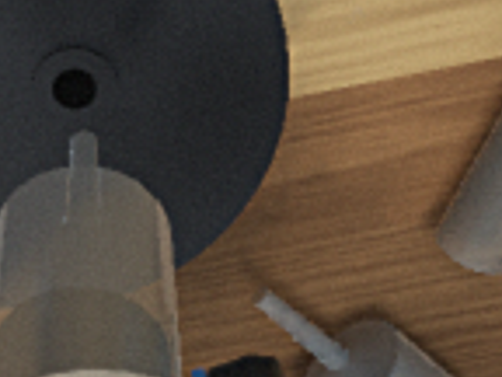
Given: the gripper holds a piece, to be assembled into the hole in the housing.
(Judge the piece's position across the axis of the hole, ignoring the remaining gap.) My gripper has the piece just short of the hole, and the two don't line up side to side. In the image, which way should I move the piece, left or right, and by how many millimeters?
Left, 2 mm
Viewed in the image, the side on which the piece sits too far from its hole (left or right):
Right
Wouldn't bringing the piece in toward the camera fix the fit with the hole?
Yes
